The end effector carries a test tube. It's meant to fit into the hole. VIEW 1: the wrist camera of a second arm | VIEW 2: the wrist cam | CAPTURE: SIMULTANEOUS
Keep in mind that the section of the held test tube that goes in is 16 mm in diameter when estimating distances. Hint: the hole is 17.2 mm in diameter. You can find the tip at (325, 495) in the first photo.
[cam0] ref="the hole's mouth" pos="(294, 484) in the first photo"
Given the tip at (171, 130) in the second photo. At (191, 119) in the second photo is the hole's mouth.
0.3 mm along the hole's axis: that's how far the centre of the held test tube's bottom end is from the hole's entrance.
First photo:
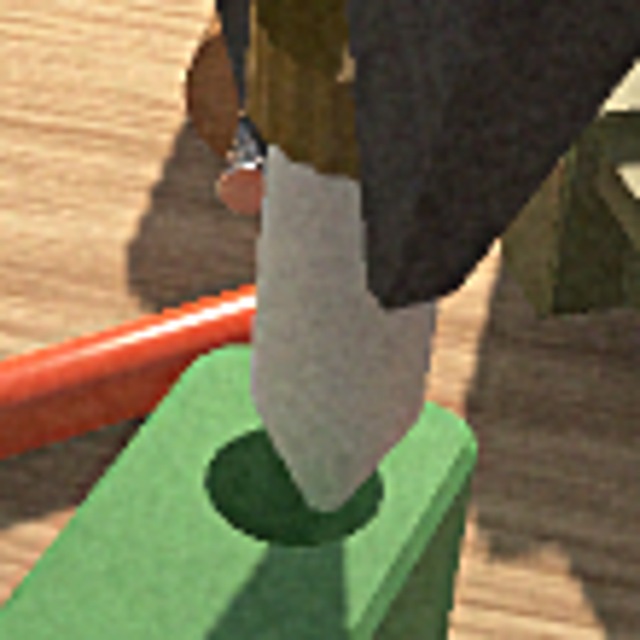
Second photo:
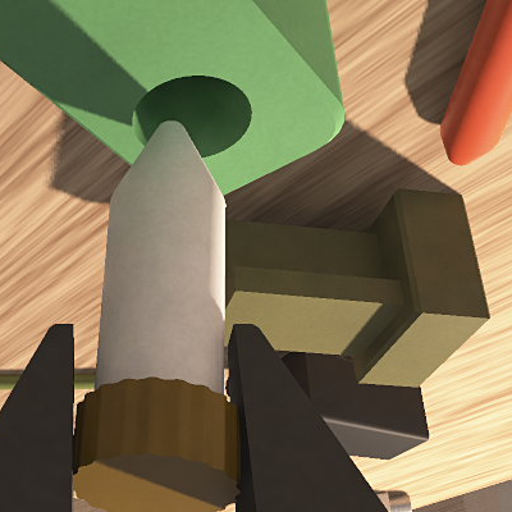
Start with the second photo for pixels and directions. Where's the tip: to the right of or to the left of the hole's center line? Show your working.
Tip at (171, 130), hole at (191, 119)
Gap along the axis ≈ 0.3 mm
Pushed straight in, it lands at (170, 128)
Its miss has a component of 21.3 px to the left
Scale that way ≈ 6.95 px/mm
Offset = 21.3 / 6.95 = 3.1 mm
Final answer: left
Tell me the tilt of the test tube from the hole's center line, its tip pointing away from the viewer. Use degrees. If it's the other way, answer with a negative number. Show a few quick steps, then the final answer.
If it were straight, the test tube would be seen about 48° from end-on
It's seen about 46° from end-on
Its back end leans 48 - 46 = 2° toward the viewer, so its tip points away from the viewer
Final answer: 2
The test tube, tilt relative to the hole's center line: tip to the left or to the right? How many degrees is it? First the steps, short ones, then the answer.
Tip at (171, 130)
50 mm back along its center line: (156, 440)
If it were straight, that would be at (188, 447)
The difference has a component of 30.8 px to the left
At about 8.3 px/mm, that's 30.8 / 8.3 = 3.7 mm
Its back end leans asin(3.7 / 50) = 4° that way, so its tip points to the right
Final answer: 4° right
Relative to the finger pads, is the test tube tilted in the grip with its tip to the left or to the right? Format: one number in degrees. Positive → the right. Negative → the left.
5
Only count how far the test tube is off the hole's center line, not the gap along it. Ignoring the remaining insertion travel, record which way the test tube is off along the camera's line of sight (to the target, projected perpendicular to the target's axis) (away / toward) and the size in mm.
Away, 1.5 mm
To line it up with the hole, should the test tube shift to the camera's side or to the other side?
the camera's side
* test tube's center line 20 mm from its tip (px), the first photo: (342, 344)
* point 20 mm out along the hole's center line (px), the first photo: (308, 320)
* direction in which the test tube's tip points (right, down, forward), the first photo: [-0.03, 0.73, 0.68]
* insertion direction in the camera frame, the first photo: [-0.03, 0.79, 0.61]
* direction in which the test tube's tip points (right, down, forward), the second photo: [0.08, -0.87, 0.48]
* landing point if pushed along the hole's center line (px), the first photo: (324, 498)
